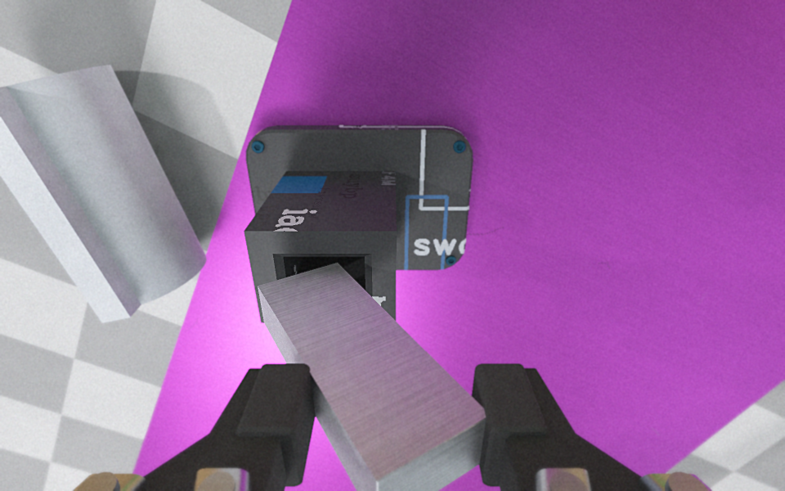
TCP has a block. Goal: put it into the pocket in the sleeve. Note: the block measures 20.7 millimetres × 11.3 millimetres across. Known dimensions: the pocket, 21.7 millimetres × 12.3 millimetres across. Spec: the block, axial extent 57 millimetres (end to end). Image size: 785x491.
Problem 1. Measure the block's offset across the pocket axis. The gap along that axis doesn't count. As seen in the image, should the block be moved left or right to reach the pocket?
Right

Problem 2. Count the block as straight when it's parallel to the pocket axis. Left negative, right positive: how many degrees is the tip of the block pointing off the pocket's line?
-30°

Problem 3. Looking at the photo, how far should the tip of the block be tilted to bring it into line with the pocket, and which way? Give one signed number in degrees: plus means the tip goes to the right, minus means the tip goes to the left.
30°

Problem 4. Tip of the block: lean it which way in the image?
Right

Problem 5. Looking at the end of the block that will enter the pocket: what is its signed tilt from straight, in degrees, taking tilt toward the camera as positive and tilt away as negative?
-12°

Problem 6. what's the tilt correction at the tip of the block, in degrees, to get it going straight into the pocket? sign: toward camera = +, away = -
+12°

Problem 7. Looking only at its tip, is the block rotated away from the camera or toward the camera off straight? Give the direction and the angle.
Away from the camera, 12°
